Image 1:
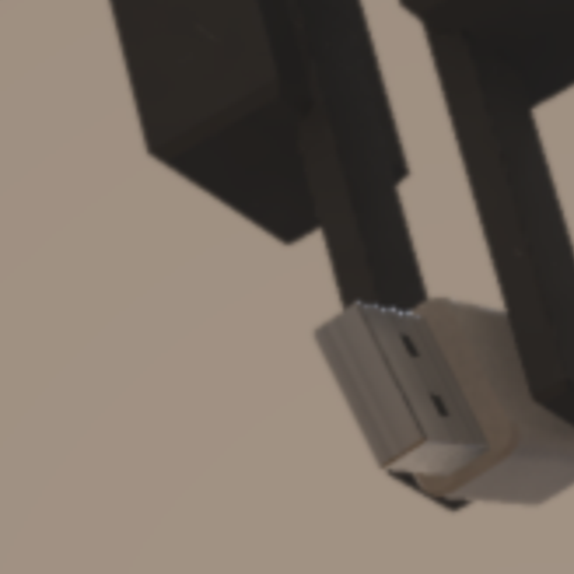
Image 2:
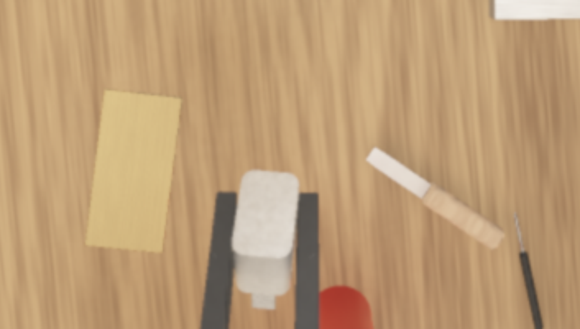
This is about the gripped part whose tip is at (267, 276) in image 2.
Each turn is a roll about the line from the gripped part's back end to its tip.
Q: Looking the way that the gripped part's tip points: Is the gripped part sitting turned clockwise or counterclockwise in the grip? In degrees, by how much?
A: 5 deg clockwise

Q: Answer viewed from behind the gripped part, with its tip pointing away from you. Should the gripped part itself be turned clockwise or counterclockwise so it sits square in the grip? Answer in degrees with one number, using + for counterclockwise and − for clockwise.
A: 5

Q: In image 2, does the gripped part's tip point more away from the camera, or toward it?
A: away

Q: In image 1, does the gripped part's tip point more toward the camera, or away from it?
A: toward
